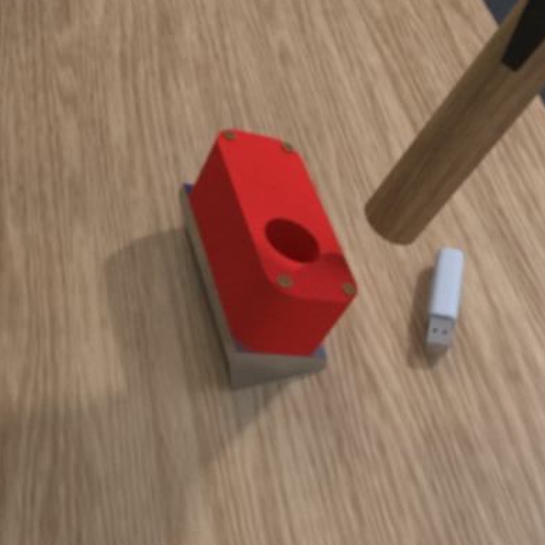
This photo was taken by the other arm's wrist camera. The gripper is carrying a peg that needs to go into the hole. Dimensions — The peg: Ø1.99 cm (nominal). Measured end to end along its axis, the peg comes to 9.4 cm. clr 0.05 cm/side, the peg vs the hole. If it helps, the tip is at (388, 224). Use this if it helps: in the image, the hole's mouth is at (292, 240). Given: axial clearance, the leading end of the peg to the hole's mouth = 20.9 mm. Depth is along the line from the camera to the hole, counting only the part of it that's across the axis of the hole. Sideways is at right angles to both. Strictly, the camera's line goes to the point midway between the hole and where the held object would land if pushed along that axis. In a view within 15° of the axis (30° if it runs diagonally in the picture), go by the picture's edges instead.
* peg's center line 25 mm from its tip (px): (433, 168)
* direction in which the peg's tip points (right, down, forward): [-0.47, 0.58, 0.67]
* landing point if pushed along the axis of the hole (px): (357, 268)
